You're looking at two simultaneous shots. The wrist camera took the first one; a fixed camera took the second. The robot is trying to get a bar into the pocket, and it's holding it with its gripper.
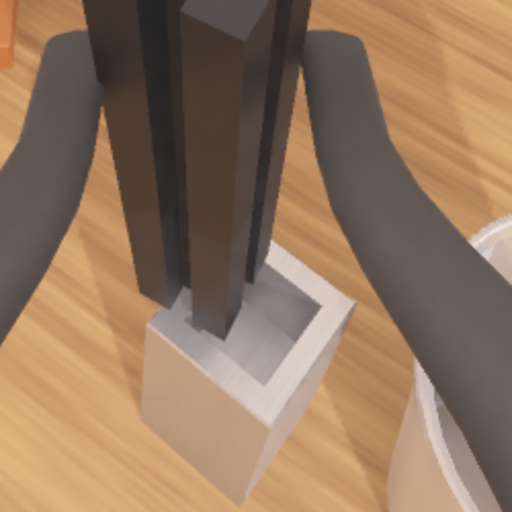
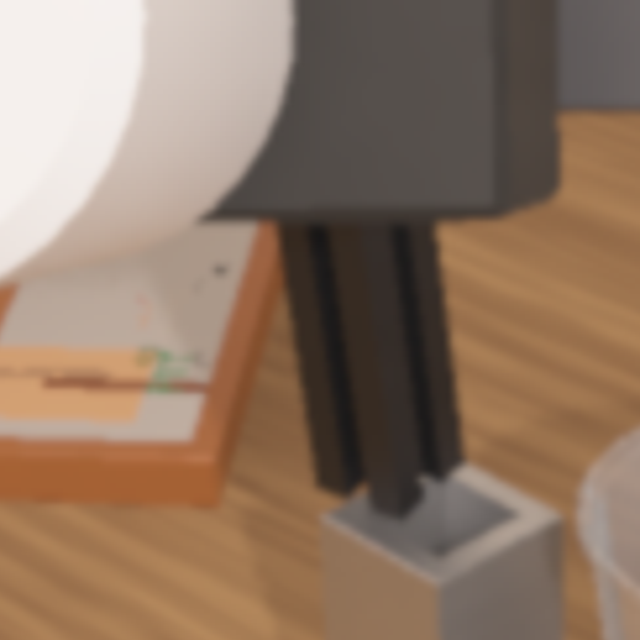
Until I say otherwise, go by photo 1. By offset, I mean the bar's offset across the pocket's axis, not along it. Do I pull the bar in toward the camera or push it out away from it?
Pull it in toward the camera, 3.2 mm.

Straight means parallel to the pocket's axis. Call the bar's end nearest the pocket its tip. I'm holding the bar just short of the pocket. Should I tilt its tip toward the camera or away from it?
Toward the camera.

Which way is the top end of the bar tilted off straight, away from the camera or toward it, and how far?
Toward the camera, 7 degrees

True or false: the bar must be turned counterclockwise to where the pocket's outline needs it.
False

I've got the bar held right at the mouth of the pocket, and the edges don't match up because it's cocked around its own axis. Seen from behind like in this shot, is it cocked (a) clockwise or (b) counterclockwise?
b

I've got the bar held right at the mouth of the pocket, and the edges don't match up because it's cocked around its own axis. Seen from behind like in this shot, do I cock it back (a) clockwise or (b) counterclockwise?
a

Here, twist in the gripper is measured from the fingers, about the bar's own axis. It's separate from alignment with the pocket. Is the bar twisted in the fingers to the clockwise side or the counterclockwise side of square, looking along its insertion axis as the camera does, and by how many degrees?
the clockwise side, 29 degrees

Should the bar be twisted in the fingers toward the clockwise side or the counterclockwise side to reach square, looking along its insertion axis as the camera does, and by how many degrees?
the counterclockwise side, 29 degrees

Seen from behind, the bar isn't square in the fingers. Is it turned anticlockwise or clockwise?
clockwise

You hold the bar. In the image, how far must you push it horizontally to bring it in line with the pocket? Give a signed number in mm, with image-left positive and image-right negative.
-8.7 mm

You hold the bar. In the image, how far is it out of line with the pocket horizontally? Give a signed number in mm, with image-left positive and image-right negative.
+8.7 mm

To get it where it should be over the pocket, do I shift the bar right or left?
right

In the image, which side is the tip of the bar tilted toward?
Right

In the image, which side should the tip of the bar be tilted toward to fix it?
Left

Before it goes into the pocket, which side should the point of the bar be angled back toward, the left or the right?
It should be angled back toward the left.
